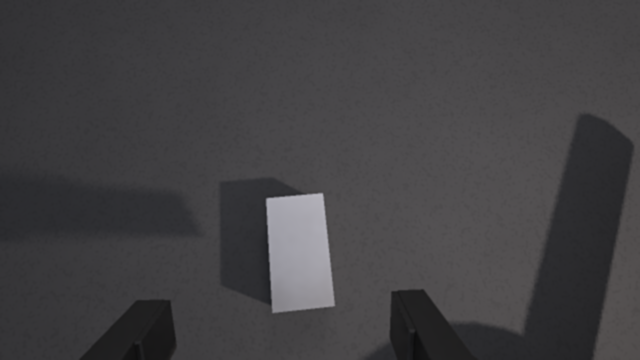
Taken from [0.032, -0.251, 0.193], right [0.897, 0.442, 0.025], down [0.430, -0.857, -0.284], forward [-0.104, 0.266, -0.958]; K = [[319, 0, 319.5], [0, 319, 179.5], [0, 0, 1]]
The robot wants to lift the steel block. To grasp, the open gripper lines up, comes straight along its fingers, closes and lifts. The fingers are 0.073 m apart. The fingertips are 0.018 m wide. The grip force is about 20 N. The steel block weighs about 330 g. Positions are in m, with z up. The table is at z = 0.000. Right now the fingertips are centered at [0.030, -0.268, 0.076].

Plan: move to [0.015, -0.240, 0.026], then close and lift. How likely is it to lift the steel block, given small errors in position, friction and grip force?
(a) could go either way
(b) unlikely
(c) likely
a

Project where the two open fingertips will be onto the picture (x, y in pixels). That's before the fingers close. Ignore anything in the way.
[220, 242] and [362, 237]

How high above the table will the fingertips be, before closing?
0.026 m

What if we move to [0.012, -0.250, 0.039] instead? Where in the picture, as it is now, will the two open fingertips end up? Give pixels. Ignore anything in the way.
[196, 255] and [351, 249]
